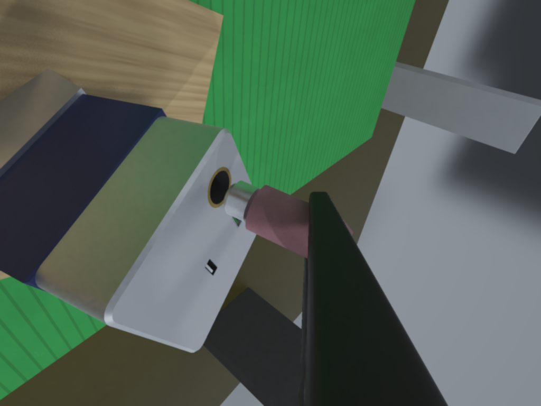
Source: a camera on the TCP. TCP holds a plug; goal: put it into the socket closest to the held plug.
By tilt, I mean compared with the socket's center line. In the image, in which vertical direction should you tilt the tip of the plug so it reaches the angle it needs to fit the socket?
Down
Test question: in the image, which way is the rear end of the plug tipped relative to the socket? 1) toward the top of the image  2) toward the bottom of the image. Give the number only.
2
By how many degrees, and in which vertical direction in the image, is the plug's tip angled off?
8° up
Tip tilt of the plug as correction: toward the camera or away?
As correction, the tip should be tilted 6° away from the camera.
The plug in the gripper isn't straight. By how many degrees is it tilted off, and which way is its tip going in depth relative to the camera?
6°, tip toward the camera
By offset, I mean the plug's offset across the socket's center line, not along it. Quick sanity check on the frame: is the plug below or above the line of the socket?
Below
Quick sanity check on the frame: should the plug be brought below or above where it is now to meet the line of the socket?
Above
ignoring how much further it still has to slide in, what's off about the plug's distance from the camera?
it's too close
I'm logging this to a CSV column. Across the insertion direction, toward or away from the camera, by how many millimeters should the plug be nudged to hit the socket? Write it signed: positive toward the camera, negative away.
-6.0
